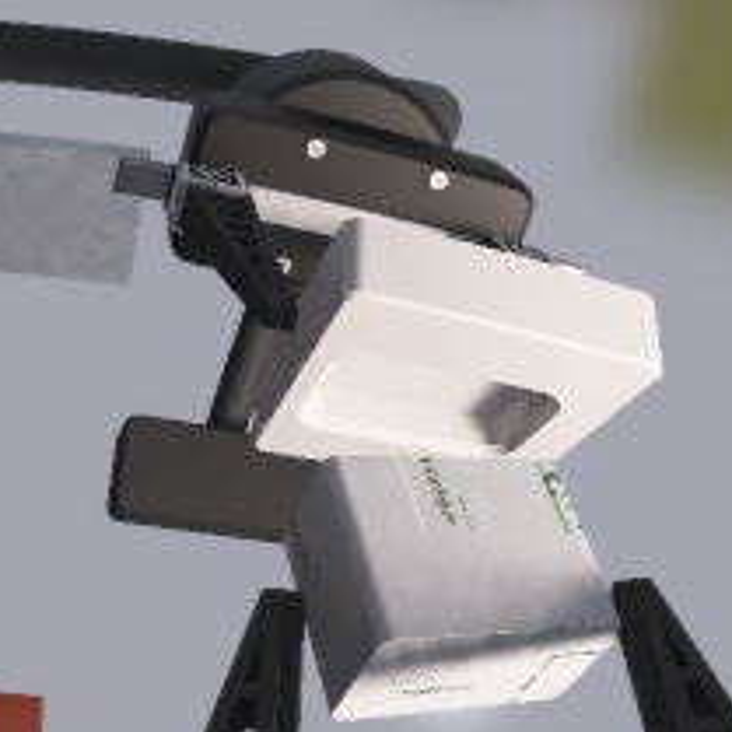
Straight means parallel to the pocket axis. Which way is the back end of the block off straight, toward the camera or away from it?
Toward the camera, by 10°.

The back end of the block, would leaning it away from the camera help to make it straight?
Yes

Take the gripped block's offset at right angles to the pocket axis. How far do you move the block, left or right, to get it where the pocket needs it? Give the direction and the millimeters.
1.7 mm right

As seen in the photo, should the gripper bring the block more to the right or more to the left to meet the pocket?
It should bring it more to the right.

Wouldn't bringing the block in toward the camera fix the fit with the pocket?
No

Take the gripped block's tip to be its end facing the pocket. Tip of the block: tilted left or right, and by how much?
Left by 16°

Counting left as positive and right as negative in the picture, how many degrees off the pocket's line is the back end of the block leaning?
-16°

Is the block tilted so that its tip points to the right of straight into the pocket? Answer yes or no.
no

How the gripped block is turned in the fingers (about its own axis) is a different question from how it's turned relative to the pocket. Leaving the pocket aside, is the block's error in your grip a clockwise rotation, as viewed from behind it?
Yes
